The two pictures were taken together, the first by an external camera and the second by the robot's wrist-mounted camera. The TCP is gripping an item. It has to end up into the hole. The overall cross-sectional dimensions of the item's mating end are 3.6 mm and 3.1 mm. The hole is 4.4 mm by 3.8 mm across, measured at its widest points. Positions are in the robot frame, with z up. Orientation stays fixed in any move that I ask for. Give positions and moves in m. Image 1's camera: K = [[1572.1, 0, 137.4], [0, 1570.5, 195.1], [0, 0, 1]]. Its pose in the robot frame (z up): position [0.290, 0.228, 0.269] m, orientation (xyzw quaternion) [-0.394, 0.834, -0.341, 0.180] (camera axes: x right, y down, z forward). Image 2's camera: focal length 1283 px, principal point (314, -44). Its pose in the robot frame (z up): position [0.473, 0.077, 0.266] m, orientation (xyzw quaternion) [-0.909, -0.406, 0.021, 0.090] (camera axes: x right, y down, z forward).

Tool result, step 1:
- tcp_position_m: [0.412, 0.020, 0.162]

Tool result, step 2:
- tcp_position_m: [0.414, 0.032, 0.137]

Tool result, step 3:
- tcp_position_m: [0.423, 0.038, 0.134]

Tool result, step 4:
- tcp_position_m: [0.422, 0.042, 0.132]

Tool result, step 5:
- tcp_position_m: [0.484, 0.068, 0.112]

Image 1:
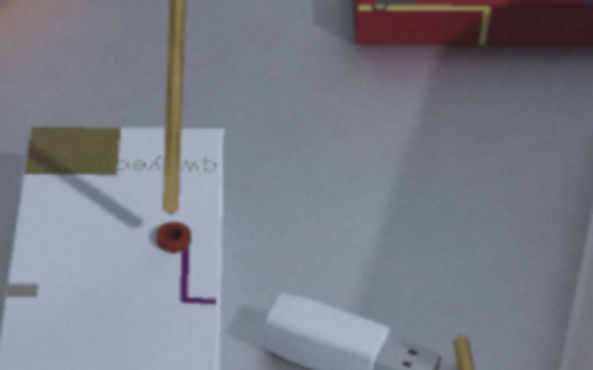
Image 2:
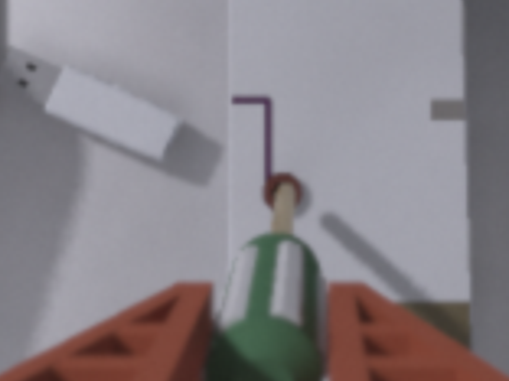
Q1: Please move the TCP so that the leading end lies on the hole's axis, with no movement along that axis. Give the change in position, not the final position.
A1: [0.000, 0.000, 0.000]
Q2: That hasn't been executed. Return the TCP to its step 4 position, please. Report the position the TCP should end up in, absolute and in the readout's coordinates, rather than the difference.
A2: [0.422, 0.042, 0.132]
